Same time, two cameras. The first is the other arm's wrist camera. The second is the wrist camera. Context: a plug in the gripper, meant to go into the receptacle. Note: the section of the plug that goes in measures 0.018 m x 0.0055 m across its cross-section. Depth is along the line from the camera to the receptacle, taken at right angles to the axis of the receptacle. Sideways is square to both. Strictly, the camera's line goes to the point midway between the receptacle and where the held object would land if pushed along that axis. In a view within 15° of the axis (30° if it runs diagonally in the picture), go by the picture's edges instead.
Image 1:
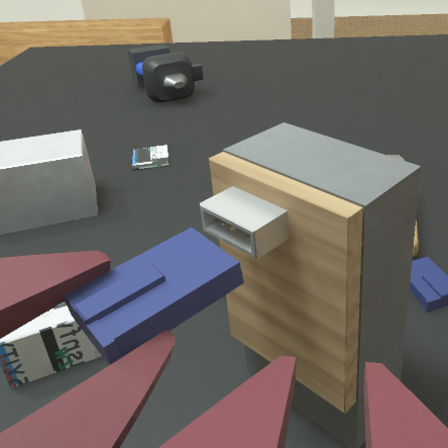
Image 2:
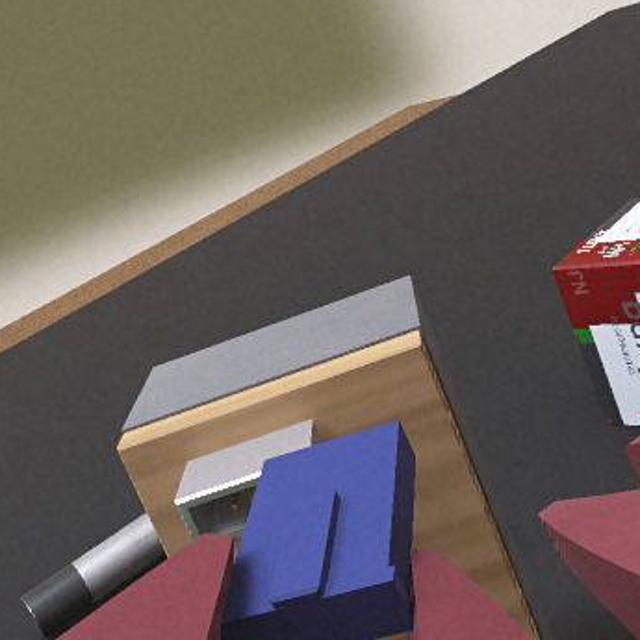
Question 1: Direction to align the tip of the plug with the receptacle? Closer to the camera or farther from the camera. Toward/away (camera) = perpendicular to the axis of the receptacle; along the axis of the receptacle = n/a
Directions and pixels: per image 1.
Farther

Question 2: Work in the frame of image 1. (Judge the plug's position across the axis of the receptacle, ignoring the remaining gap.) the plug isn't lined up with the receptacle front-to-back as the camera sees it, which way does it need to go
back, away from the camera

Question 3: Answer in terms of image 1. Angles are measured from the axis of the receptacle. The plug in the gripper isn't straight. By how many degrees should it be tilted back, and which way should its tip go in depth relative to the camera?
8°, tip away from the camera

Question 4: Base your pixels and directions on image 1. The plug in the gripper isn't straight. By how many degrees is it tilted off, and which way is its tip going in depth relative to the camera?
8°, tip toward the camera

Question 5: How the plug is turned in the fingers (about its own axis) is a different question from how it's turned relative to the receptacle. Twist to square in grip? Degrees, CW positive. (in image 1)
+26°

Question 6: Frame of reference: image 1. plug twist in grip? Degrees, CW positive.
-26°
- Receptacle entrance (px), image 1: [226, 231]
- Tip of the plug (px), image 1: [217, 253]
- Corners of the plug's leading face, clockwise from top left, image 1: [192, 226], [240, 261], [244, 282], [197, 246]
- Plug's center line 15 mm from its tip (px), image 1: [153, 290]
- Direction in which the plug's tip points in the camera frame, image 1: [0.72, -0.40, 0.56]
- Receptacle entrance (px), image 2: [252, 505]
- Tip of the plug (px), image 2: [339, 457]
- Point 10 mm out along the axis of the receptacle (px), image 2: [245, 544]
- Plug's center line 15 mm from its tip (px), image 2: [326, 536]
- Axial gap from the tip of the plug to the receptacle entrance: 17.2 mm
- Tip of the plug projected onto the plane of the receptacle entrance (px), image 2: [340, 398]
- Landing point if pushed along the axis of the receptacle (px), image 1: [274, 218]

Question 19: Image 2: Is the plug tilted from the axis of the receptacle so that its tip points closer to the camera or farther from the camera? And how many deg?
7° closer

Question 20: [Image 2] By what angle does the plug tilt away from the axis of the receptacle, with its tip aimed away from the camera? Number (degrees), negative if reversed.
-7
